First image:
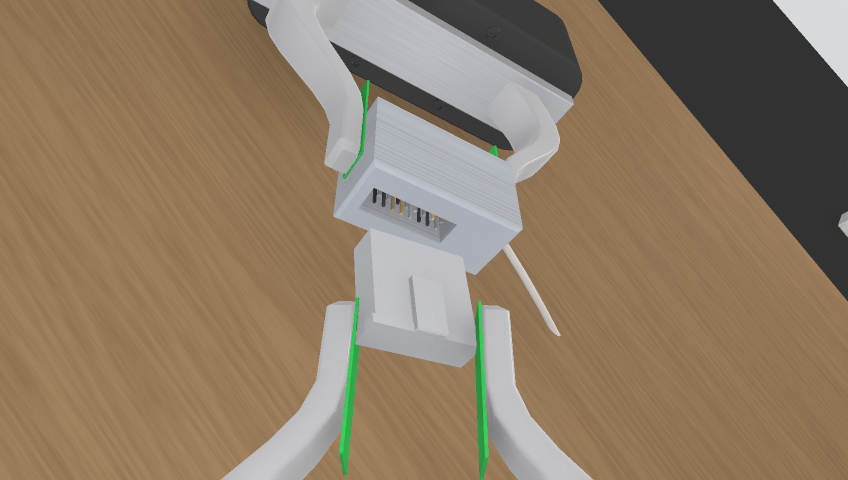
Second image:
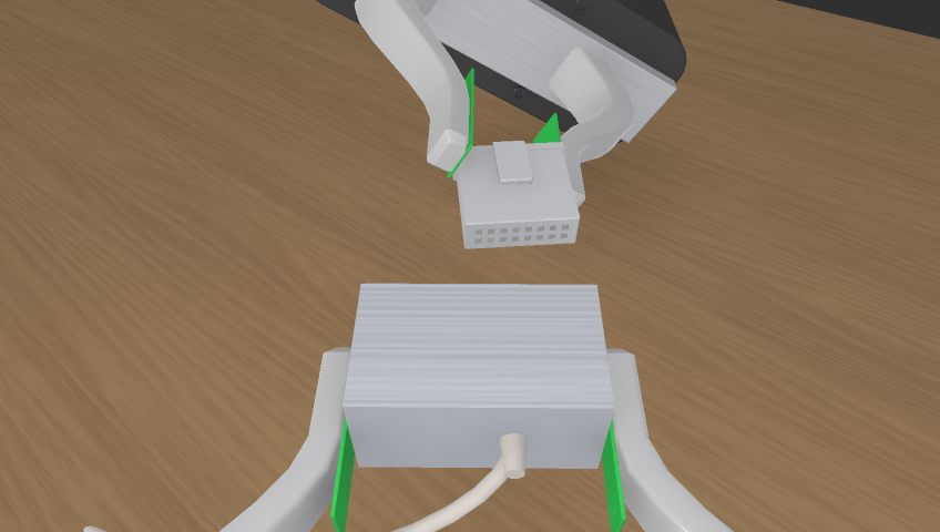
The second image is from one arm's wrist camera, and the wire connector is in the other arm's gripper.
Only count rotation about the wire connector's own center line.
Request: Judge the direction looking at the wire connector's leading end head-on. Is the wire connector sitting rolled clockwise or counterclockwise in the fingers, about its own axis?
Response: Counterclockwise

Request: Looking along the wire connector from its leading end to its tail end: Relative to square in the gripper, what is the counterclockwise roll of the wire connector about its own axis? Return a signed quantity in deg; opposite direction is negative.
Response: +30

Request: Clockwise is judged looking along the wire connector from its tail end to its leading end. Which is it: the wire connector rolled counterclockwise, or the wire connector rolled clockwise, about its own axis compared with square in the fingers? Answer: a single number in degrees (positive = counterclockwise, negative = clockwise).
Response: -30

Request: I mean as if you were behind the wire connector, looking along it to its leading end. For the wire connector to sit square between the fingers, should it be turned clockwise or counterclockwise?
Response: Counterclockwise
